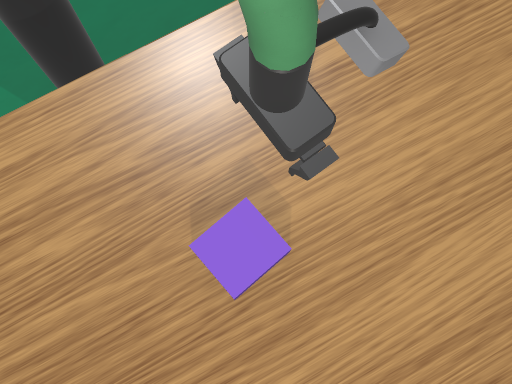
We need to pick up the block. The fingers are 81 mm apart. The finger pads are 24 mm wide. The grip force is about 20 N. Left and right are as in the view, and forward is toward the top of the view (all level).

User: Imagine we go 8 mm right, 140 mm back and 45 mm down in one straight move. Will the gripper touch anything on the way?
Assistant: Yes
